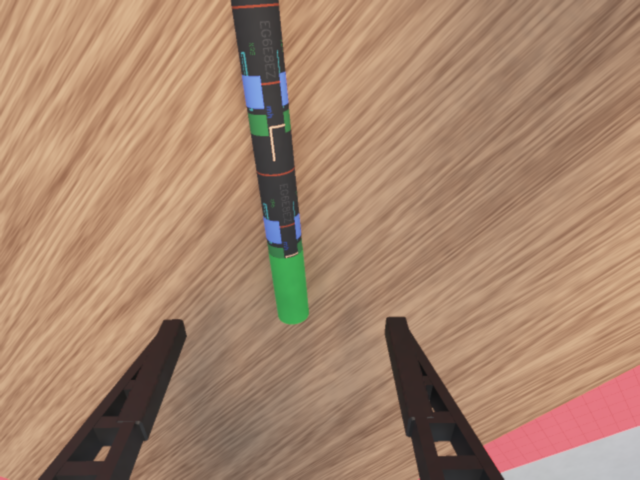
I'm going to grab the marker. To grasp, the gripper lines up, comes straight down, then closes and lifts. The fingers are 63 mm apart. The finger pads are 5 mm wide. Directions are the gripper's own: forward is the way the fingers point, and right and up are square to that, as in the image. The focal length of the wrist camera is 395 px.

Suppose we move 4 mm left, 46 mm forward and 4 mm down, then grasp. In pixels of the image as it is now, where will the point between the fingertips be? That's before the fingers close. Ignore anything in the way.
(282, 255)

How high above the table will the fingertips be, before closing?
24 mm

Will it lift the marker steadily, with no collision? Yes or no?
No

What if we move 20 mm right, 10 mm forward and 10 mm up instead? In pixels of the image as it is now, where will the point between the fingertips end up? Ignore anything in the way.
(347, 281)

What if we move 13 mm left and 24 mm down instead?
(252, 378)

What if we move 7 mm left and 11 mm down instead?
(264, 350)

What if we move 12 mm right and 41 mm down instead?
(324, 407)
